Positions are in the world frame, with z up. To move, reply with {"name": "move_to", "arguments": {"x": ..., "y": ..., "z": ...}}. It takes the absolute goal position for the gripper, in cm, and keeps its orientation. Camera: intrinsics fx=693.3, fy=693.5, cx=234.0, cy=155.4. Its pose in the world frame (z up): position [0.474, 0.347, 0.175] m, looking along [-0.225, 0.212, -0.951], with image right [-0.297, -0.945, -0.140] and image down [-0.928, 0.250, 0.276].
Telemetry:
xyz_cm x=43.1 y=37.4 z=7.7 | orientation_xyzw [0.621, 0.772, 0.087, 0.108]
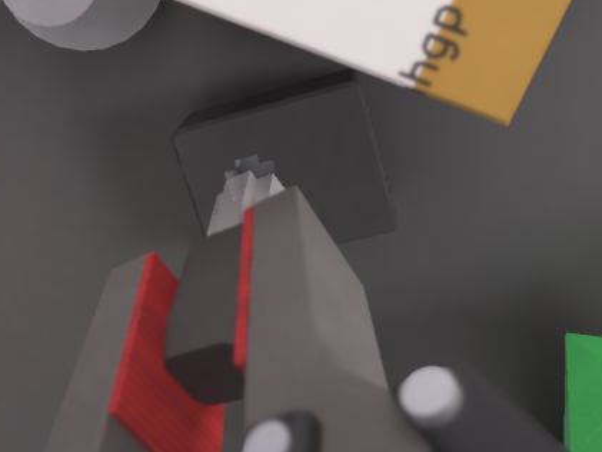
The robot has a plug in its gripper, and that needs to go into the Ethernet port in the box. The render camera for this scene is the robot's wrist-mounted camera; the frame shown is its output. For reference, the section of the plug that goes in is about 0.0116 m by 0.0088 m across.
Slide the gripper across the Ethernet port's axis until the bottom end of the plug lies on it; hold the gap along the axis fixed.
{"name": "move_to", "arguments": {"x": 42.3, "y": 38.2, "z": 7.7}}

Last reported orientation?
[0.621, 0.772, 0.087, 0.108]

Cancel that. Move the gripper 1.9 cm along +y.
{"name": "move_to", "arguments": {"x": 43.1, "y": 39.3, "z": 7.7}}
